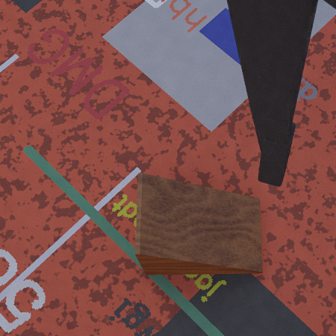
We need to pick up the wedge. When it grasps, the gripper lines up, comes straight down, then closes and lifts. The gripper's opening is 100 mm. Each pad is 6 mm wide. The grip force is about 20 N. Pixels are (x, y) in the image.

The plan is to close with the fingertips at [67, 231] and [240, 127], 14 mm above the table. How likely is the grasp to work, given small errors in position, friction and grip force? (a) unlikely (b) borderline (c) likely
a
